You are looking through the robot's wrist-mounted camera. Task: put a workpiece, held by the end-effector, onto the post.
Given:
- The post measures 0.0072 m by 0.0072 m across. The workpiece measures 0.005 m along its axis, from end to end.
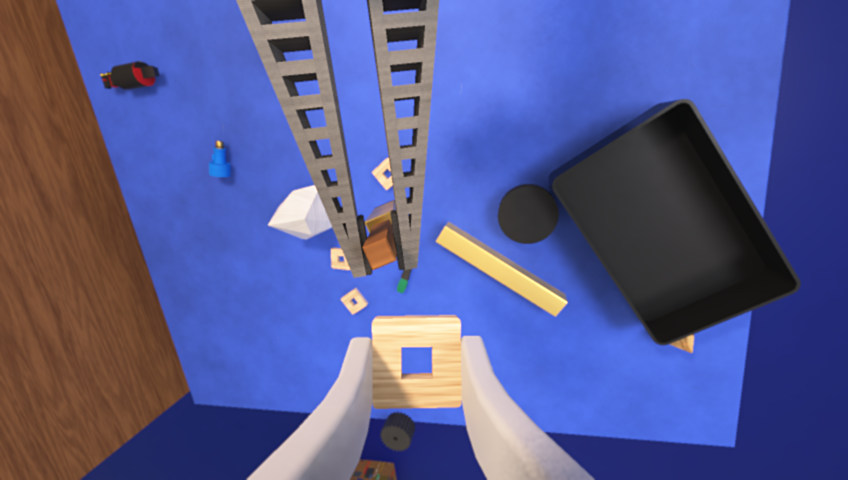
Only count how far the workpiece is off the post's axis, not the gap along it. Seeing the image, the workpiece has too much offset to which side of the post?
The right
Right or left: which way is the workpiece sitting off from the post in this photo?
right
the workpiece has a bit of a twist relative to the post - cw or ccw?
cw
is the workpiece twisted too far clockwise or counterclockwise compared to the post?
clockwise
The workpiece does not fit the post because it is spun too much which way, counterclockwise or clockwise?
clockwise
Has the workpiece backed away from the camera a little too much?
Yes
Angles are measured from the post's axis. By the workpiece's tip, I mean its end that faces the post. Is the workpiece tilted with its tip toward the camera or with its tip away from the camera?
It's tilted 11.7° with its tip away from the camera.
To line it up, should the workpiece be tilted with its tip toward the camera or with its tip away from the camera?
Tilt it 11.7° with its tip toward the camera.
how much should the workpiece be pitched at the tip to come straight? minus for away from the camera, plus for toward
+11.7°
